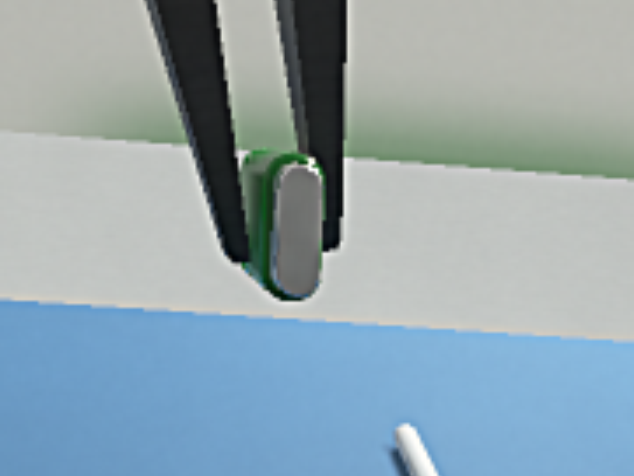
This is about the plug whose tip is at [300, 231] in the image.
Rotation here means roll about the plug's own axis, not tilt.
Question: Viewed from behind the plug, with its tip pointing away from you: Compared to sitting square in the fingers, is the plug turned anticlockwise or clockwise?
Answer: anticlockwise
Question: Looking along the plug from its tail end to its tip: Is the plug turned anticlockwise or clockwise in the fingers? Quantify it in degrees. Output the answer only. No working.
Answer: 10 deg anticlockwise
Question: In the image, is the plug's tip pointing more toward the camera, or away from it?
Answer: toward
